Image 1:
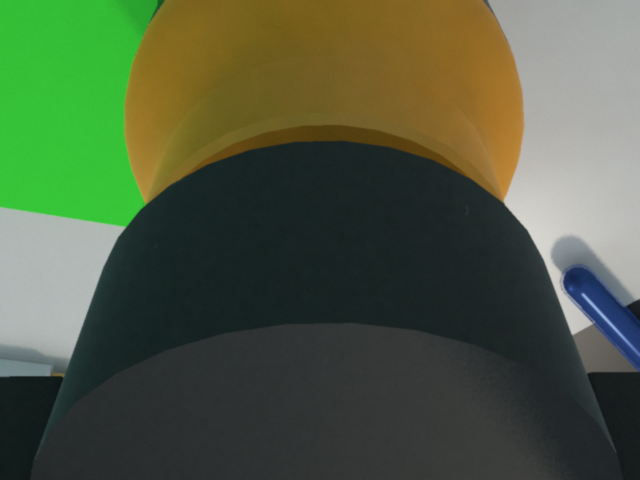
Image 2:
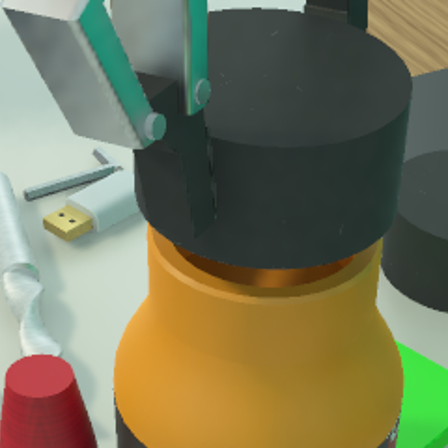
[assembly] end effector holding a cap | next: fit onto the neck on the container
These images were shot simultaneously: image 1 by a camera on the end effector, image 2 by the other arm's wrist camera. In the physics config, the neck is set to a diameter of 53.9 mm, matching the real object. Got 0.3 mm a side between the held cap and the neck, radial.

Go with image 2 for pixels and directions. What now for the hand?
It's lined up and straight, so slide it straight on.
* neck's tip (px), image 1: (325, 288)
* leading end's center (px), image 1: (324, 336)
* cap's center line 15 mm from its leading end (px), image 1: (325, 427)
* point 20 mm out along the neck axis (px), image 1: (326, 397)
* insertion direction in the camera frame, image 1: [0.00, -0.60, 0.80]
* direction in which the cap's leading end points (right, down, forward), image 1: [0.00, -0.60, 0.80]
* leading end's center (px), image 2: (267, 192)
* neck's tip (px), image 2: (266, 229)
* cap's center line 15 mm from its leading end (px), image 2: (270, 132)
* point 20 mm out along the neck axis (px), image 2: (269, 151)
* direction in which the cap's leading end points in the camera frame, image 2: [-0.09, 0.70, 0.71]
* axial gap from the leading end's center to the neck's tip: 9.6 mm
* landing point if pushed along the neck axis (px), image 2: (266, 228)
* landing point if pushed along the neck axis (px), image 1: (324, 288)
